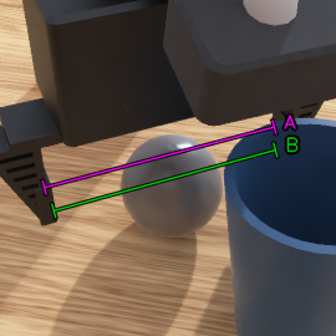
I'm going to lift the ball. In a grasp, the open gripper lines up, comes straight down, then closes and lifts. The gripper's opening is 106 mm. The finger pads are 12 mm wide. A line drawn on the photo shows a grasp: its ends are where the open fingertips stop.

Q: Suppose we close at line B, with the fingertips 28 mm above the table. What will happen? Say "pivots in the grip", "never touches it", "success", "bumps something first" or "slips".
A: success
